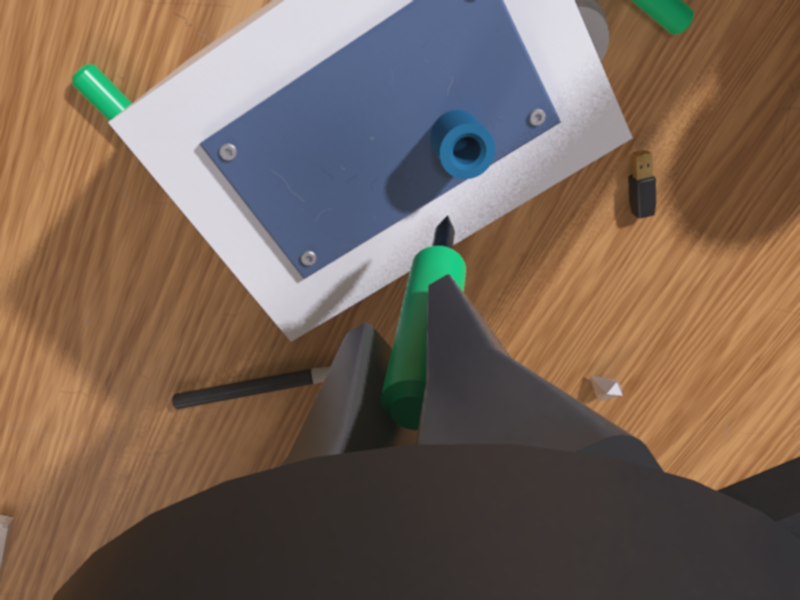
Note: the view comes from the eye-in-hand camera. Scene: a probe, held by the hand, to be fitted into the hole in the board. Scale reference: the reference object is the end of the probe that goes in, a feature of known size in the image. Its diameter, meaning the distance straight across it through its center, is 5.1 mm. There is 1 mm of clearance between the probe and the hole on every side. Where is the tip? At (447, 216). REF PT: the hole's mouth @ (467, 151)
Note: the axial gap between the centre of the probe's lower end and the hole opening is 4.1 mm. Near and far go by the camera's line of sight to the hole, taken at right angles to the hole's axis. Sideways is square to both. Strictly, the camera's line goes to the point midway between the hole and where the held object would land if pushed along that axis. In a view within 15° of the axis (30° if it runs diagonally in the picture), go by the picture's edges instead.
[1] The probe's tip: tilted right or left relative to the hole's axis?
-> right
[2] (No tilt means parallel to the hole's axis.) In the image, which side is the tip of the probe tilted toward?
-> Right
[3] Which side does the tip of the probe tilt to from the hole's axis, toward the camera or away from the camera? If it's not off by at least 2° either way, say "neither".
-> neither
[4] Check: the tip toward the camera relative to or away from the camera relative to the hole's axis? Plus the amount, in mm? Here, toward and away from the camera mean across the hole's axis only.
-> 10 mm away
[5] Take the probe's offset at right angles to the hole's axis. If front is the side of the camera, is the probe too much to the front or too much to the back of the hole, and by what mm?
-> Too much to the back, 10 mm.
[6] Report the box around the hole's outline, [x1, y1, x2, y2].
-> [453, 137, 481, 165]
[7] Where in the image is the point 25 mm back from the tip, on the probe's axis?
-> (438, 271)
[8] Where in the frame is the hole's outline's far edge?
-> (474, 163)
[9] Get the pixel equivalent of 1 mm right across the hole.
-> 4.0
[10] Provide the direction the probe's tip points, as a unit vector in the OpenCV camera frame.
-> [0.14, -0.60, 0.79]
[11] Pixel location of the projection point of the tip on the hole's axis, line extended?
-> (471, 156)
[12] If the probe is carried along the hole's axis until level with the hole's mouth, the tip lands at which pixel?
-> (444, 211)
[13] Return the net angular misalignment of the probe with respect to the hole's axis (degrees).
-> 17
